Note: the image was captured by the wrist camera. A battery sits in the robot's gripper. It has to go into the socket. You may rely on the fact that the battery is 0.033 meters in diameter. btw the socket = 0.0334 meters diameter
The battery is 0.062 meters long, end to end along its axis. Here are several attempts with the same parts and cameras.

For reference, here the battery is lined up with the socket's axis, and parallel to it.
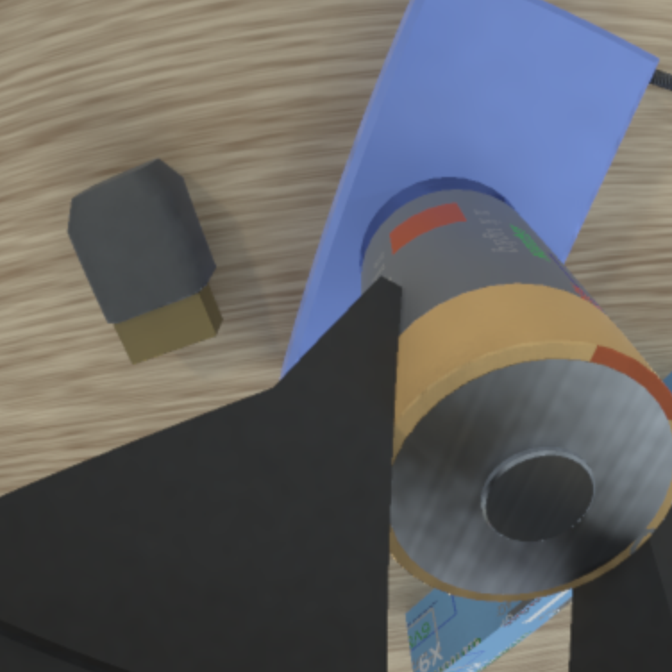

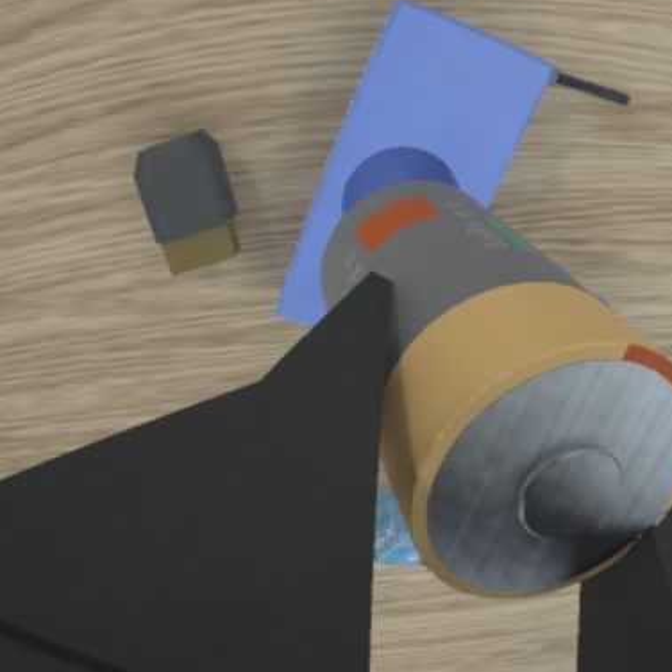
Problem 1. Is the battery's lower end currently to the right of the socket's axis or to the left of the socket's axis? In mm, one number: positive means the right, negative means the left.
-2.0
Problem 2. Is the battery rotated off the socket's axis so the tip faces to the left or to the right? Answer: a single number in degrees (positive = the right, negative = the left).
-10
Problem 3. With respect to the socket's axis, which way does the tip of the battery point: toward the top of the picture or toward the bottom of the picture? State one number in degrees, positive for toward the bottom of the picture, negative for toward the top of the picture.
-3
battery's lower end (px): x=413, y=270
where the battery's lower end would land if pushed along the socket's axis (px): x=393, y=188

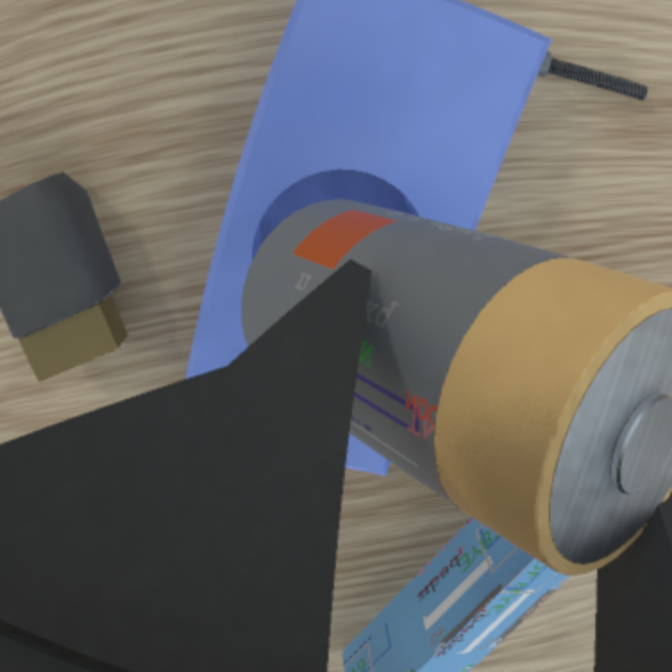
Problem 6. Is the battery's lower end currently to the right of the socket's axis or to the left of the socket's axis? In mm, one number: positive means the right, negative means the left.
-2.6
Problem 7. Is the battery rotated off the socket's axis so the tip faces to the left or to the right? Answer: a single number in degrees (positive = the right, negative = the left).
-30
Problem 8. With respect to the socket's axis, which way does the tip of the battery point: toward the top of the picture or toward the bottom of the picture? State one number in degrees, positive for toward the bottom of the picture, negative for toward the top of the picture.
-3
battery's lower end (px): x=329, y=297
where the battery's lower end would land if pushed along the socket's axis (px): x=327, y=275

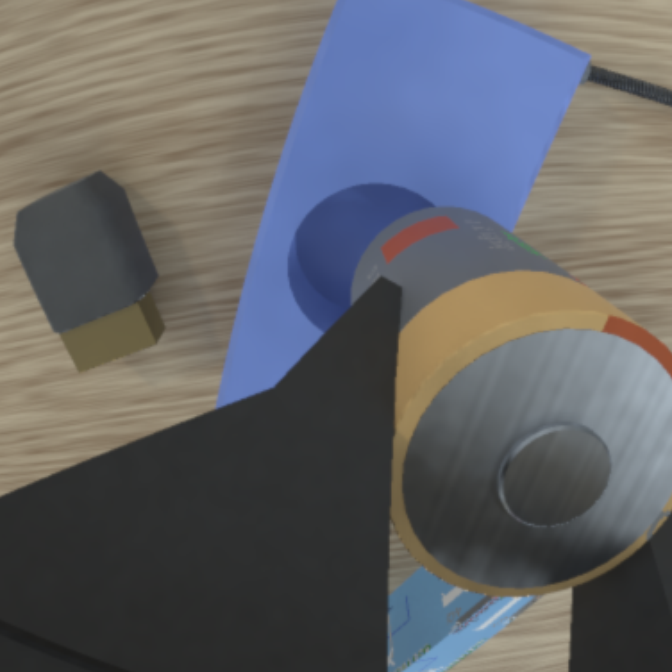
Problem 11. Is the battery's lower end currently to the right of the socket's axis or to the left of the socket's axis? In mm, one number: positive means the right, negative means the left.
11.4
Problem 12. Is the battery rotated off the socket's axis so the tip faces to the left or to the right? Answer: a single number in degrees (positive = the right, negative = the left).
-4
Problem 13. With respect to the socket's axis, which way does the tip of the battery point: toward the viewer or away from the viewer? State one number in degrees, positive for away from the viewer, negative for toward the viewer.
5
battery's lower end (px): x=442, y=296
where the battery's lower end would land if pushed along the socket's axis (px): x=436, y=276
